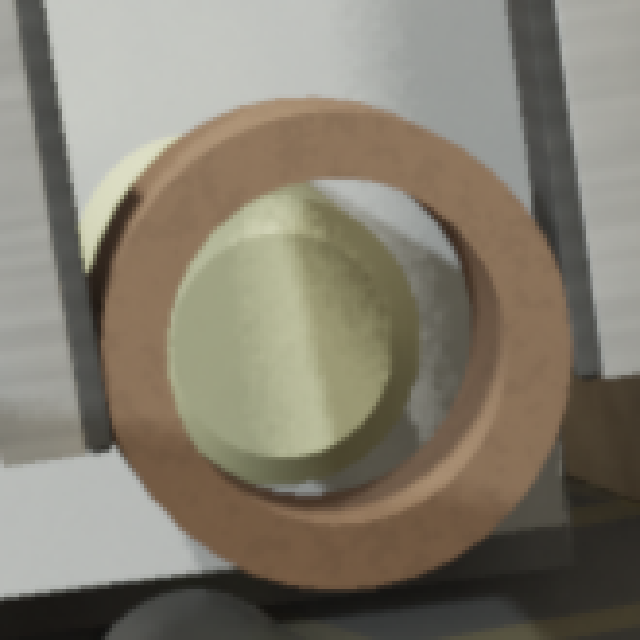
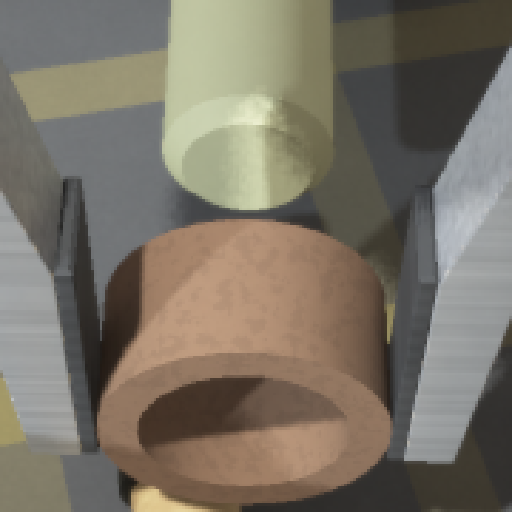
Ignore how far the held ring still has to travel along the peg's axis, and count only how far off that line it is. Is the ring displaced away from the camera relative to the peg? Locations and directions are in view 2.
No
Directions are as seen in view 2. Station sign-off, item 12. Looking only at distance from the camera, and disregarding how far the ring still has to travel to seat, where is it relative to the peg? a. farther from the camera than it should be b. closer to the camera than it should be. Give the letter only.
b
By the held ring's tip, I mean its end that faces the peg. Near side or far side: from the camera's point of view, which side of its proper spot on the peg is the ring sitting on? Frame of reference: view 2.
Near side
